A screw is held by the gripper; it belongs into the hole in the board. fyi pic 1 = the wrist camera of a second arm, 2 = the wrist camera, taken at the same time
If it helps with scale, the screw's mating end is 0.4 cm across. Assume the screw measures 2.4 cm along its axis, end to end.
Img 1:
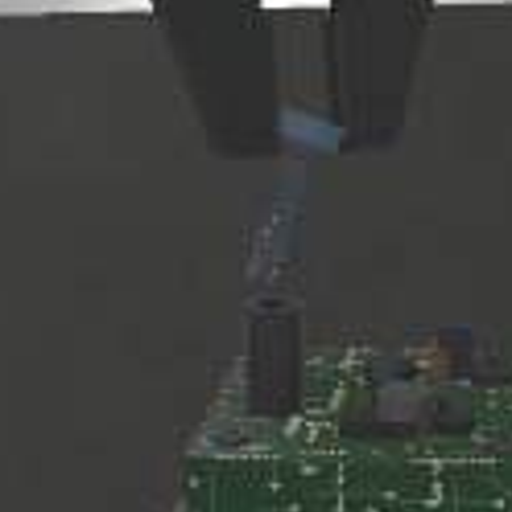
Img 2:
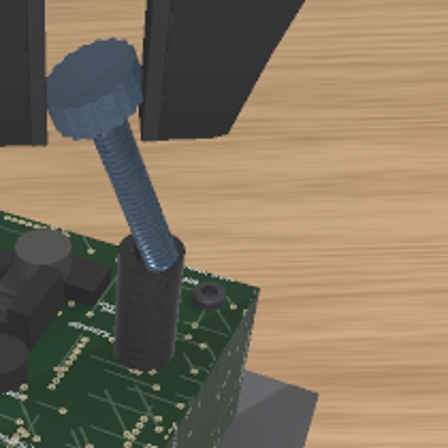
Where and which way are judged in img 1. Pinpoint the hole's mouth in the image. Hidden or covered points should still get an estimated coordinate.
(273, 304)
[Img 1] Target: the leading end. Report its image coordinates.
(256, 280)
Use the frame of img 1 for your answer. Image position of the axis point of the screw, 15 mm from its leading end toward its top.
(291, 177)
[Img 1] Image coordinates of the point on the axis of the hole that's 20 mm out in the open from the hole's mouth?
(271, 158)
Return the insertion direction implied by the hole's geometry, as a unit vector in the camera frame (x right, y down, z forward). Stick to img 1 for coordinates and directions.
[-0.02, 0.99, 0.13]
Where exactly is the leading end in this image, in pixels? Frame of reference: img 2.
(161, 259)
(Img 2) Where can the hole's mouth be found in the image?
(151, 250)
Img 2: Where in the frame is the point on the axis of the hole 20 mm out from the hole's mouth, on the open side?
(164, 80)
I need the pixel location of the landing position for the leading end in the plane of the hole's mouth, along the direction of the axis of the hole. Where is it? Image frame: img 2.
(160, 276)
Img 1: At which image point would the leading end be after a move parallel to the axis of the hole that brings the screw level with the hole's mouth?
(257, 295)
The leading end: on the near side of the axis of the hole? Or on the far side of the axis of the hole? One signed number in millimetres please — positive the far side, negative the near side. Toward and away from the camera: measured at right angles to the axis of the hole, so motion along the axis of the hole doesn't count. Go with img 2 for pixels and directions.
-4.6
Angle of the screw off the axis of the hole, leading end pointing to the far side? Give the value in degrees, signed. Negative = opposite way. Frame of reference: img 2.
6
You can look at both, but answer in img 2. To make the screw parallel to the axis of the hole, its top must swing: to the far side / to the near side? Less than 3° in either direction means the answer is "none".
far side
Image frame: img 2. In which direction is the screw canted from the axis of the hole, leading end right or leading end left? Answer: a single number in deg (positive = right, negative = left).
21
